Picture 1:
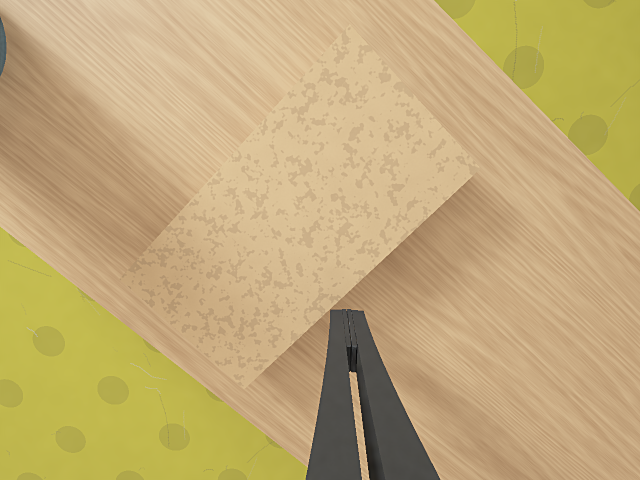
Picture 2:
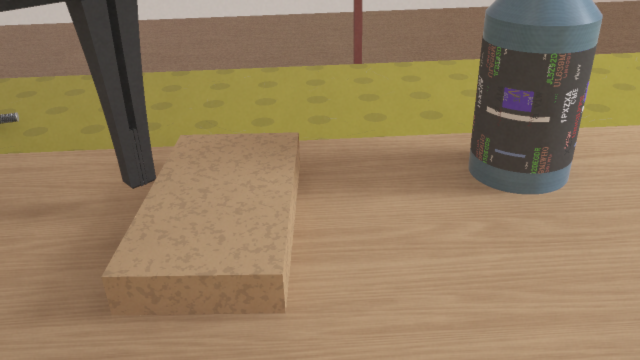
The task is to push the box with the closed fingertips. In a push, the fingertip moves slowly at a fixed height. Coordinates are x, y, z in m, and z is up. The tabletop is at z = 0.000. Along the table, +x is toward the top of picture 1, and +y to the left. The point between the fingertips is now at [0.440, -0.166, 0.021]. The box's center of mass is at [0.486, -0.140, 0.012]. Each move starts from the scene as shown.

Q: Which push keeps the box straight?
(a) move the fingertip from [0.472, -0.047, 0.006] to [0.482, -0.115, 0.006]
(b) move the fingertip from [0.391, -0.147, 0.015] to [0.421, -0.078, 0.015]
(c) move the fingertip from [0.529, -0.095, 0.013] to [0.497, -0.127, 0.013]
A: (c)

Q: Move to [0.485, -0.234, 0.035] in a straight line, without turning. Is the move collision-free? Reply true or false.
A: true

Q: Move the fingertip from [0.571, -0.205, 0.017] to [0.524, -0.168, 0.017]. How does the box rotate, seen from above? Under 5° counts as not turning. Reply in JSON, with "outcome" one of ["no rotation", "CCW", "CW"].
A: {"outcome": "no rotation"}

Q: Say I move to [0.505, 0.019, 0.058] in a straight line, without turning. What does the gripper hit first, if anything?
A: The box

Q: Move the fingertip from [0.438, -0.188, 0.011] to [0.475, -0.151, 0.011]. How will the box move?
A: It slides along with almost no turn.

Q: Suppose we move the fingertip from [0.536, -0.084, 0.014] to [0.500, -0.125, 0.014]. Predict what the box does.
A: It slides along with almost no turn.

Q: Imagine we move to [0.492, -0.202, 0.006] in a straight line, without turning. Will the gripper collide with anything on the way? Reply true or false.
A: true

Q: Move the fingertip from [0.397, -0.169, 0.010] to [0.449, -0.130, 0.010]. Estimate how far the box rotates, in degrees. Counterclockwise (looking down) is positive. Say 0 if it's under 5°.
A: -17

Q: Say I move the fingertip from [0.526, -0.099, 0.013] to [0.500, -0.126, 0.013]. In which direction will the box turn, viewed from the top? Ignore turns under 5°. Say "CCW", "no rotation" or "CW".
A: no rotation

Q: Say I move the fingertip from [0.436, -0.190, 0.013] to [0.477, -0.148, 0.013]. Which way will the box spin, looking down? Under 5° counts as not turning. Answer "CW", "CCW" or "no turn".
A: no turn
